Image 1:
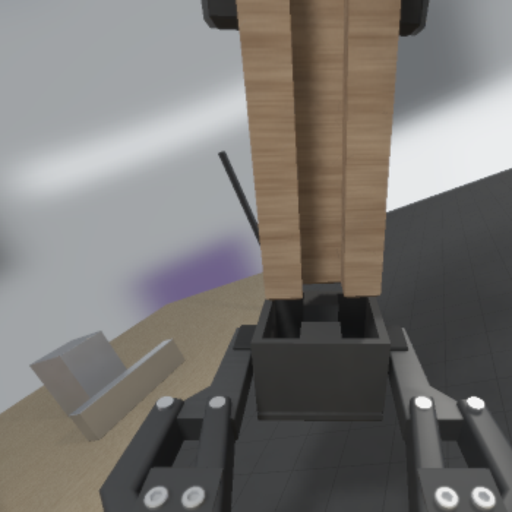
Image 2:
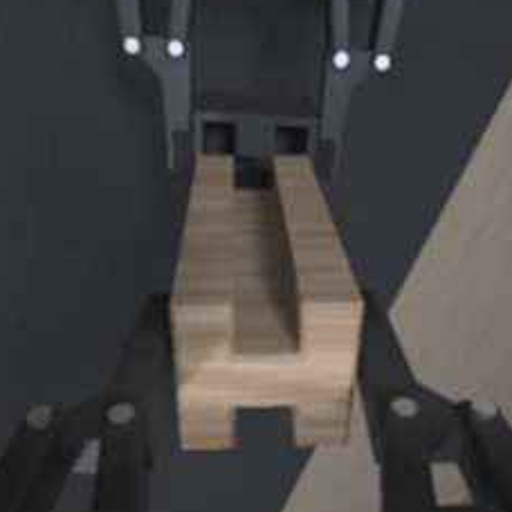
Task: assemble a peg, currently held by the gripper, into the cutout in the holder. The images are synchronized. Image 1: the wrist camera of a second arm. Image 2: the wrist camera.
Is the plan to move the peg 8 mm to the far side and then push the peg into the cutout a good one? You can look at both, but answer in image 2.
Not yet. That move goes the wrong way. Tilt the peg's tail end 2° to the far side, pivoting on its tip. Twist it 3° clockwise, as seen from its tail end. Move the peg 8 mm to the near side. Then push it straight in.
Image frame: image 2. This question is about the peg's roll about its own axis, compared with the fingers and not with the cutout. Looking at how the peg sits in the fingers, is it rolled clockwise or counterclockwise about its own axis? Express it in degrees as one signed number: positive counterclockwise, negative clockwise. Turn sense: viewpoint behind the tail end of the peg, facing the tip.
-1
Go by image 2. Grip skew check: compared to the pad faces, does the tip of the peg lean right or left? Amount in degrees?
left, 2°
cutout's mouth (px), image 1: [320, 313]
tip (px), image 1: [320, 277]
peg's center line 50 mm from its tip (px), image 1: [318, 130]
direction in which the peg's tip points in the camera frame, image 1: [0.01, 0.87, 0.50]
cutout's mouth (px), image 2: [253, 174]
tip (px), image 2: [253, 206]
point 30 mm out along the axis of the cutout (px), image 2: [254, 206]
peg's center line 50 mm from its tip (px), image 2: [257, 267]
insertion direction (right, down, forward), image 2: [-0.04, -0.53, 0.85]
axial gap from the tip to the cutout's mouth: 11 mm
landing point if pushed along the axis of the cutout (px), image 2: [252, 195]
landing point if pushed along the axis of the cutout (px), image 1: [320, 303]
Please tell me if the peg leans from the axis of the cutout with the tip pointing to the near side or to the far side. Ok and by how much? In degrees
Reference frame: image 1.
far side, 3°
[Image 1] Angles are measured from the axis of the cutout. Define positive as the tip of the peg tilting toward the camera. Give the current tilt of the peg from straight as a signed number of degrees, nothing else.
-3
